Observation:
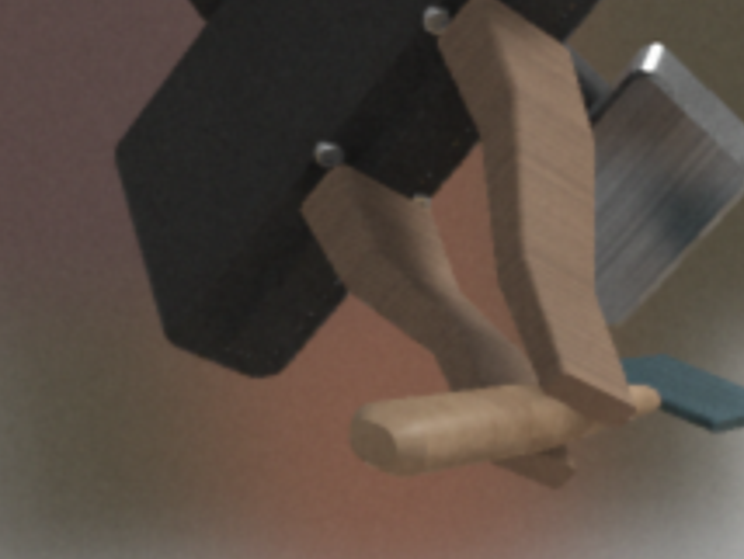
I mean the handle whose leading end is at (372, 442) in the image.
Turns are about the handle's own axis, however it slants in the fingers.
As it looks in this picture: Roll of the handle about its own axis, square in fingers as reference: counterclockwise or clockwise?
Counterclockwise

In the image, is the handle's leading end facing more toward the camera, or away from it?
Toward

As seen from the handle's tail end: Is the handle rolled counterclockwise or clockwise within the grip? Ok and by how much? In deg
Clockwise, 29 degrees

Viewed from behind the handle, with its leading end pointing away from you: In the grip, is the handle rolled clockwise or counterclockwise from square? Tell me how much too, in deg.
Clockwise, 29 degrees
